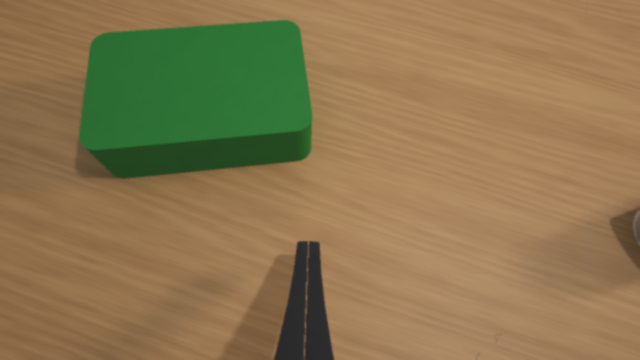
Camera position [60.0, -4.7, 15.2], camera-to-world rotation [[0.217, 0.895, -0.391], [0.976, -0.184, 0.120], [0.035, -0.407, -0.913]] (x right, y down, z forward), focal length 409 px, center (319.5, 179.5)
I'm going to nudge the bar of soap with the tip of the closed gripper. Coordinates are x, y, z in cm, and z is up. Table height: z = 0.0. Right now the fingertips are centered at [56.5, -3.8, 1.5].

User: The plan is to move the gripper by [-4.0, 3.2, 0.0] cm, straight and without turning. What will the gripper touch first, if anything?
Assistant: Nothing
